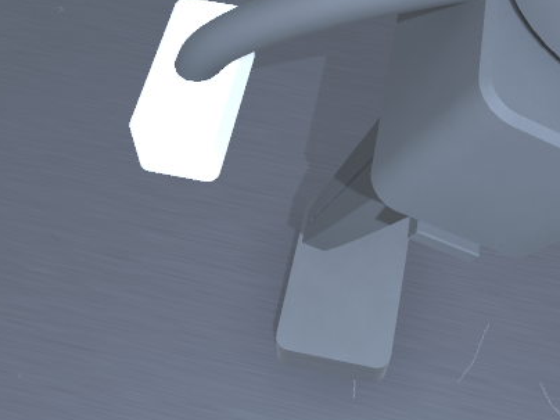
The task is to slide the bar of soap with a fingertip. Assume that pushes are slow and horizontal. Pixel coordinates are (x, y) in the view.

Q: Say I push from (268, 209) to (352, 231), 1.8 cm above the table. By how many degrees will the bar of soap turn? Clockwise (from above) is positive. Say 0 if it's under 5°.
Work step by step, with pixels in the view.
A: In the view, it goes mostly right.
The center of mass is at (344, 287). Projected to the push's height, it's at (345, 283).
The push's line passes above the center of mass.
Pushing right, above the center of mass, turns it clockwise.
Answer: 30
